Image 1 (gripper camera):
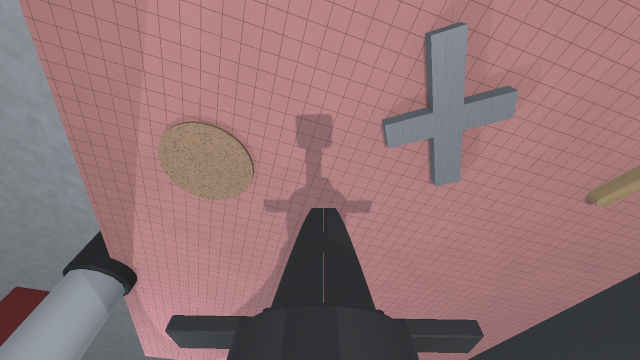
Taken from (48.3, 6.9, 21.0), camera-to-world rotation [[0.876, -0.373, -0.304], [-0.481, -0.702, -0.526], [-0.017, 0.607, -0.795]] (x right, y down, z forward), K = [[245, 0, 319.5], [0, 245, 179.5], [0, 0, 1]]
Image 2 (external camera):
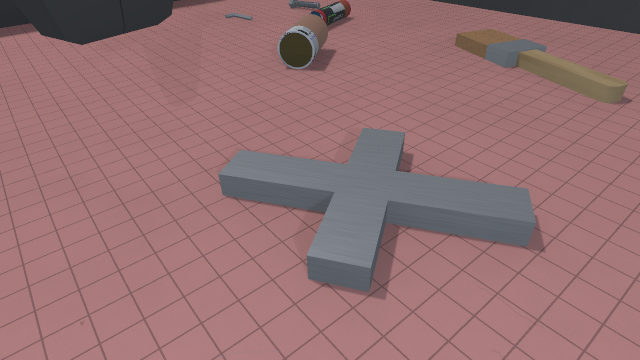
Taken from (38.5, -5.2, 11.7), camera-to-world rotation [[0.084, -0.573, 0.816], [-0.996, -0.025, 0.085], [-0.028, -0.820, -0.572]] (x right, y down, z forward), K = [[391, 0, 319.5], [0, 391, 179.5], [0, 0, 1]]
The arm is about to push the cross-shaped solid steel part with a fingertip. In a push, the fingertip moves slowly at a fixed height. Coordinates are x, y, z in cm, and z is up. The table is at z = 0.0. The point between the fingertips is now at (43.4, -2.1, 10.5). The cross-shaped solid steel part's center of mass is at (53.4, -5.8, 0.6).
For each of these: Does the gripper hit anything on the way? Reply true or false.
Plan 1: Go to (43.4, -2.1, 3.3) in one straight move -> false
